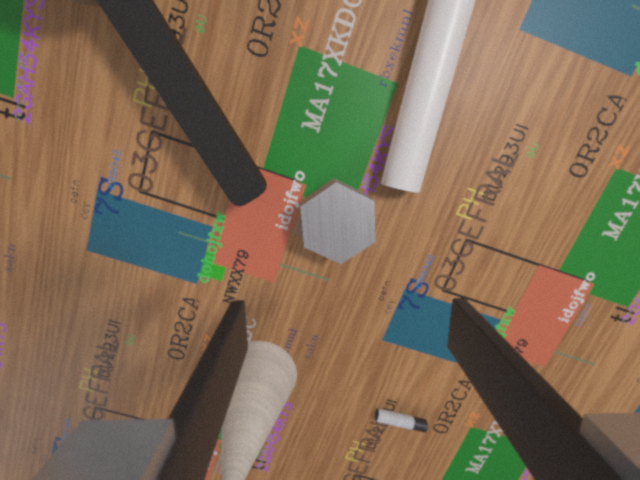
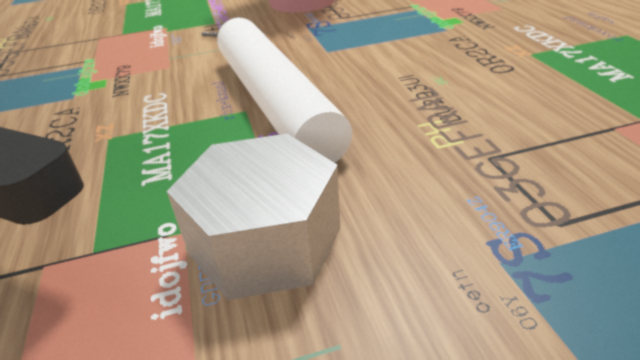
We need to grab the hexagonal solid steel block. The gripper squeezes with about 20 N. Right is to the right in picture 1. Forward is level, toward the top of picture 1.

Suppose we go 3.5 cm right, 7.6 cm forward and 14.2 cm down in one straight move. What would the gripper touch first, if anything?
The rod
